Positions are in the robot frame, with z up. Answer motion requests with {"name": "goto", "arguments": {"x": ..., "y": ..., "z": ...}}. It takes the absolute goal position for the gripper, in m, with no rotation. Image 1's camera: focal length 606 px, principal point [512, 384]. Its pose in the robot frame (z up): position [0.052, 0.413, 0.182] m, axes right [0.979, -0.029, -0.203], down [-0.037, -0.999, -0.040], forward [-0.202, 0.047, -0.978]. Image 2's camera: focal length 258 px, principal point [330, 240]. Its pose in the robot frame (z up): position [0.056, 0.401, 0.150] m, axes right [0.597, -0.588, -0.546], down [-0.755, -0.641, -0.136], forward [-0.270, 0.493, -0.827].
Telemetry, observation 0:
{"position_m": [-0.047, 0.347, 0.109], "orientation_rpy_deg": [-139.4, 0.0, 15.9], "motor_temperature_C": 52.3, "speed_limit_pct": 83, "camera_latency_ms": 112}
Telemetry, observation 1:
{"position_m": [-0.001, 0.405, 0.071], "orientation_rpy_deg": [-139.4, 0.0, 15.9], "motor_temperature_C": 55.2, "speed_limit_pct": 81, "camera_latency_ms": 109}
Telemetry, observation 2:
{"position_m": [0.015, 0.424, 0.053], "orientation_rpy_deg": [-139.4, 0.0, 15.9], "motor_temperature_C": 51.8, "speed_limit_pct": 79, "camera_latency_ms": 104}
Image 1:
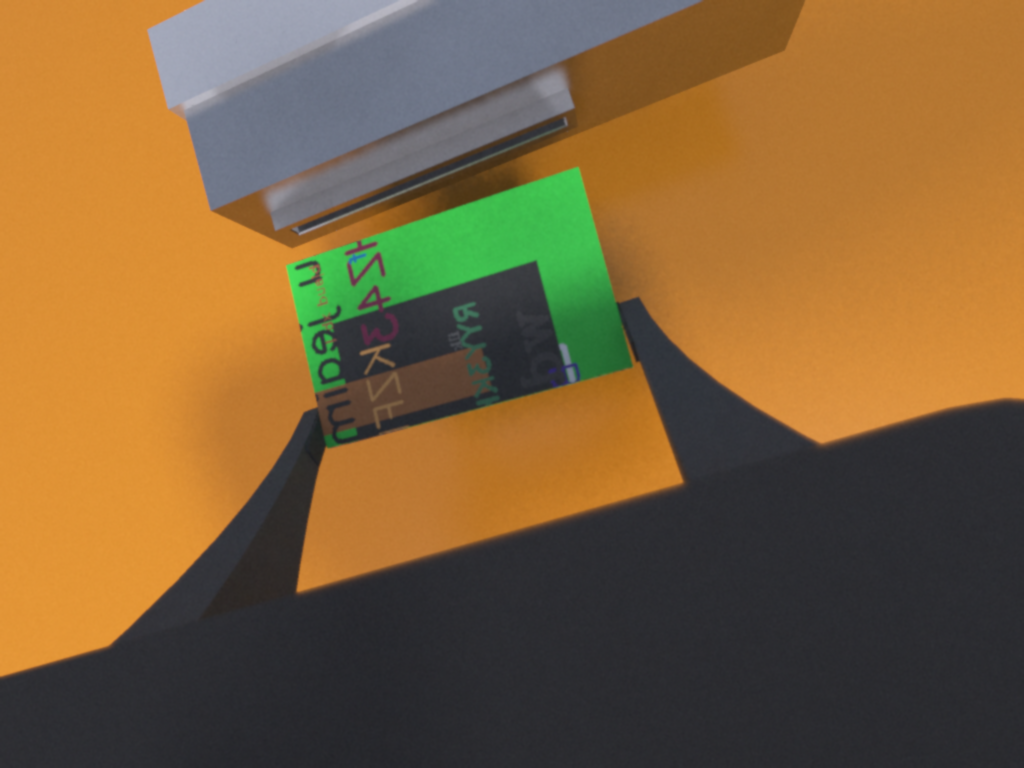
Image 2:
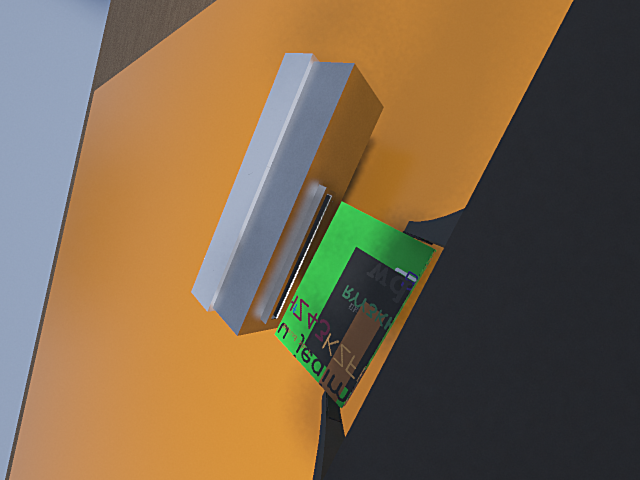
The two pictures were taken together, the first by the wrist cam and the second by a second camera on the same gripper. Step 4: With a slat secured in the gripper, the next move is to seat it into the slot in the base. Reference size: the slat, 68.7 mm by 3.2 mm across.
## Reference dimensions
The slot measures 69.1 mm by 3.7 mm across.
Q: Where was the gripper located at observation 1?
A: [-0.001, 0.405, 0.071]
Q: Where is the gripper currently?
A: [0.015, 0.424, 0.053]
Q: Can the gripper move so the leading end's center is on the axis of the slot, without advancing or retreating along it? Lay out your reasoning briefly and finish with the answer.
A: Now at [0.015, 0.424, 0.053]
Move by [0.000, 0.000, -0.007]
x: 0.015 + 0.000 = 0.015
y: 0.424 + 0.000 = 0.424
z: 0.053 - 0.007 = 0.046
Answer: {"name": "goto", "arguments": {"x": 0.015, "y": 0.424, "z": 0.046}}
